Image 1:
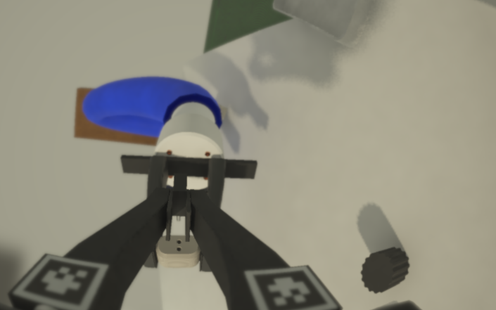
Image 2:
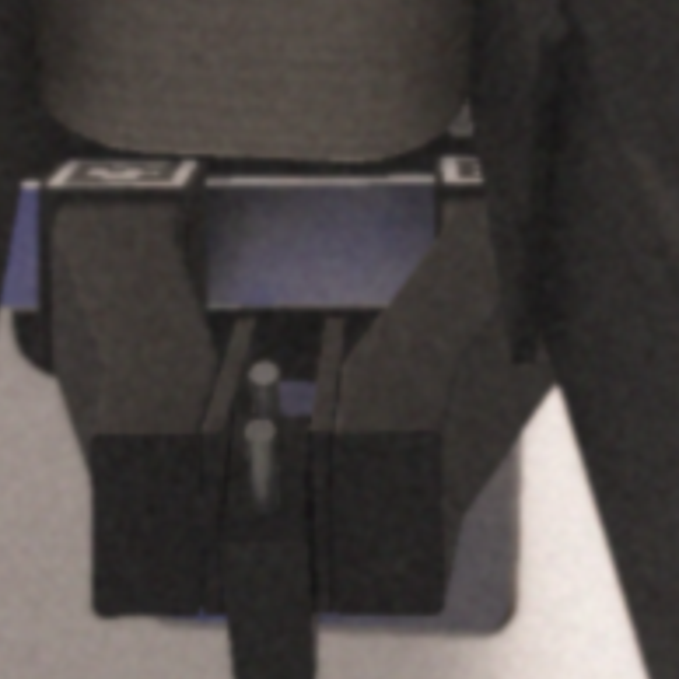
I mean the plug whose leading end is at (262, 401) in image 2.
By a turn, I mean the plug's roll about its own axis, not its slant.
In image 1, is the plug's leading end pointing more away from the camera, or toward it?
Away

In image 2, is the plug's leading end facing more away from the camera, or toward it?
Toward

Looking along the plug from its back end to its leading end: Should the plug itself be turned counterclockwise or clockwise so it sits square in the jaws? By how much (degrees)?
0°
